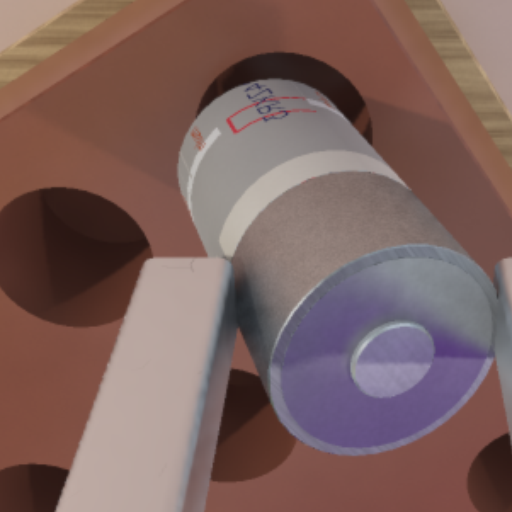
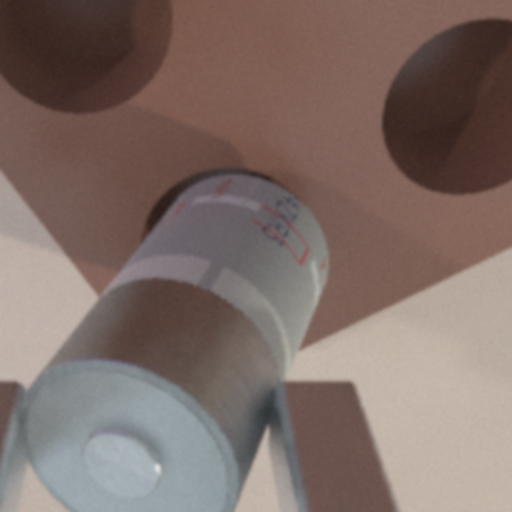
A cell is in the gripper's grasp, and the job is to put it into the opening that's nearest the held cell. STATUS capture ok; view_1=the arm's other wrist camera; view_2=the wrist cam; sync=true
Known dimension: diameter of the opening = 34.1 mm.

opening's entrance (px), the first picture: [283, 135]
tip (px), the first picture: [266, 162]
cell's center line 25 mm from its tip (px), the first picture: [307, 225]
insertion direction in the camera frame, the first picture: [0.00, -0.44, 0.90]
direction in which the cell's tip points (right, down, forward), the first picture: [-0.36, -0.40, 0.84]
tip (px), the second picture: [243, 253]
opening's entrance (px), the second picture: [225, 245]
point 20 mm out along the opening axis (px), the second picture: [233, 298]
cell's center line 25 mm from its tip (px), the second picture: [203, 321]
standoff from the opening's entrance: 6.9 mm
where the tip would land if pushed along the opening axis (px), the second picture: [240, 236]
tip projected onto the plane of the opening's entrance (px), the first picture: [269, 145]

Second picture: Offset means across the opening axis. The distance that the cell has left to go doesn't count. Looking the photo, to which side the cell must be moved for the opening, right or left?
Left

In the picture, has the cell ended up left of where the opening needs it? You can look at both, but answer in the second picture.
No

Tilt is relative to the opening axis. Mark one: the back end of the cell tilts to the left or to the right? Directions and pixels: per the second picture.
left

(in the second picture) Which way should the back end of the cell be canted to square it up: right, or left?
It should be canted right.

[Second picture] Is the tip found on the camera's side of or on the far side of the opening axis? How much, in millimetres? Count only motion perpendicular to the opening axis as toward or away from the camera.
1.5 mm to the camera's side

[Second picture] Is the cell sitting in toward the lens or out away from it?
in

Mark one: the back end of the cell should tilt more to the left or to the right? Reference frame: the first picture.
left

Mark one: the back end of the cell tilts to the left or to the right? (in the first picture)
right
